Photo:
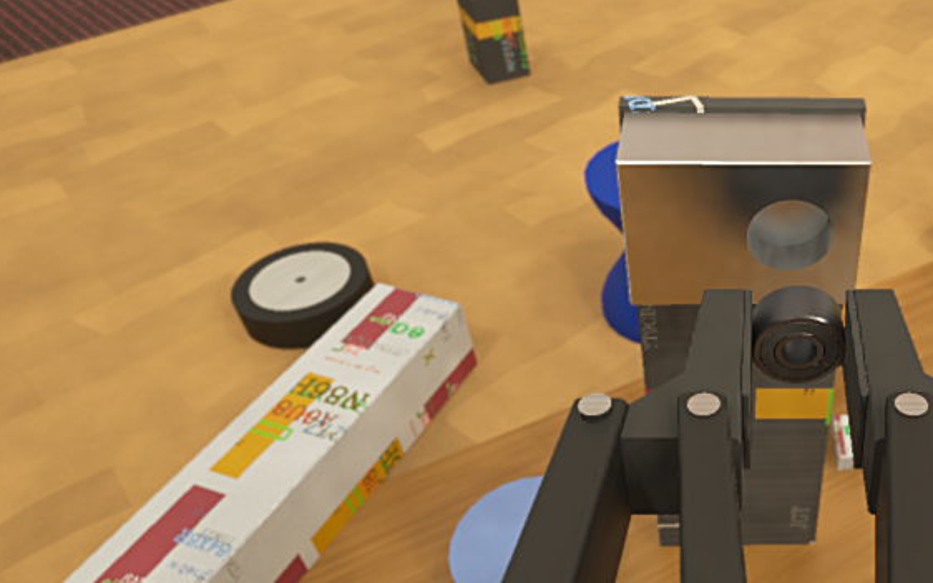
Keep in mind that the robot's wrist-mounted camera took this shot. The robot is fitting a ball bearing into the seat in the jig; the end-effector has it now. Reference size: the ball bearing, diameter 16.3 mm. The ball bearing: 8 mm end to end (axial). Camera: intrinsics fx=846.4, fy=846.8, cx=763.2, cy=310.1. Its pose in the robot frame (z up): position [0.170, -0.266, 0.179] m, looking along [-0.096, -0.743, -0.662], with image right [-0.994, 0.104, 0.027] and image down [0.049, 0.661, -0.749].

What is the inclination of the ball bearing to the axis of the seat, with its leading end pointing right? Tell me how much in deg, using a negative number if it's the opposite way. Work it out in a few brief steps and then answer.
Leading end at [796, 320]
10 mm back along its center line: [800, 359]
If it were straight, that would be at [800, 359]
The difference has a component of 0.0 px left
At about 5.88 px/mm, that's 0.0 / 5.88 = 0.0 mm
Its tail end leans asin(0.0 / 10) = 0° that way
Final answer: 0

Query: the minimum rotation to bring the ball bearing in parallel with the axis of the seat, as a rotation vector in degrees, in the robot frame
[0, 0, 0]

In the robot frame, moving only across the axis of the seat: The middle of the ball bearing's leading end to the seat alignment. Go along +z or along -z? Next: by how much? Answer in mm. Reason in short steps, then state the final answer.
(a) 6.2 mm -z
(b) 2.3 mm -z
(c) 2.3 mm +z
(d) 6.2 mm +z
Move right ≈ 0.3 mm, along [-0.99, 0.07, 0.12]
Move farther from the camera ≈ -6.2 mm, along [-0.12, 0.01, -0.99]
z: 0.3 × 0.12 + -6.2 × -0.99 = 6.2 mm
Final answer: d

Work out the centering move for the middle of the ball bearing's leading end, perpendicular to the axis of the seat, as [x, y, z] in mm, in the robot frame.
[0.5, 0.0, 6.2]

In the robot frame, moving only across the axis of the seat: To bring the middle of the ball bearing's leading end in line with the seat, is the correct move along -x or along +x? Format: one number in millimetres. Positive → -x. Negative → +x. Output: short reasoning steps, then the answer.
Move right ≈ 0.3 mm, along [-0.99, 0.07, 0.12]
Move farther from the camera ≈ -6.2 mm, along [-0.12, 0.01, -0.99]
x: 0.3 × -0.99 + -6.2 × -0.12 = 0.4 mm
Final answer: -0.4

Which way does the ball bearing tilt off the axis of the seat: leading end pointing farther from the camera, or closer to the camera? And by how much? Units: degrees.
0°

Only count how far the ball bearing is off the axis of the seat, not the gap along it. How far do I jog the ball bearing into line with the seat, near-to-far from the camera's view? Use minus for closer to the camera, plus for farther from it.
-6.2 mm

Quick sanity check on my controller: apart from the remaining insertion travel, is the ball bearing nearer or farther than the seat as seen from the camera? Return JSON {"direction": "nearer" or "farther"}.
{"direction": "farther"}
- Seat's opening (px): [790, 236]
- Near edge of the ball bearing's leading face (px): [793, 285]
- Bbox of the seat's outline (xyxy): [746, 200, 833, 270]
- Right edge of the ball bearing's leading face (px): [841, 316]
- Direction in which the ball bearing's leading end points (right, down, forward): [-0.03, -0.66, 0.75]
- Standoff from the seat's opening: 16.8 mm
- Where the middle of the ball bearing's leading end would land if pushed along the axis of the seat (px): [791, 262]
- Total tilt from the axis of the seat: 0°
